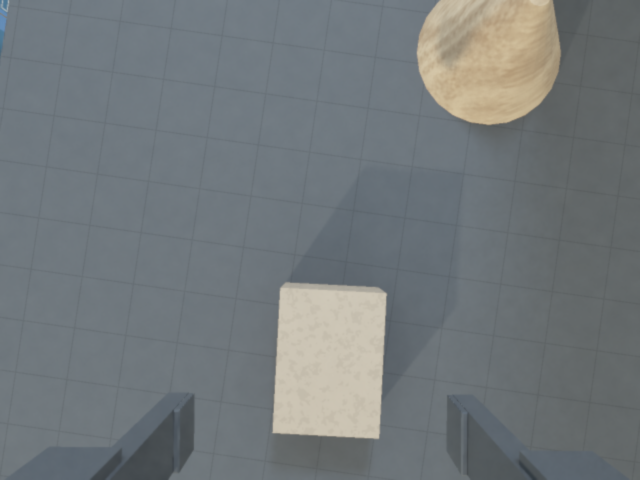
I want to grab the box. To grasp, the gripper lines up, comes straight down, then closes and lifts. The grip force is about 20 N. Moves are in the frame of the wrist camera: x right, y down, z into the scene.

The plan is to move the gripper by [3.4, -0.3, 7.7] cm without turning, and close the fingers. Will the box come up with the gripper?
No

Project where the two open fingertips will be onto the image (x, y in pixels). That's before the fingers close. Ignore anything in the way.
[301, 356] and [473, 357]

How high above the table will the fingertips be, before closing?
1.4 cm

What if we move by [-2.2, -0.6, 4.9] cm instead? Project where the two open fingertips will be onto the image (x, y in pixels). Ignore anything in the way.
[174, 365] and [369, 366]
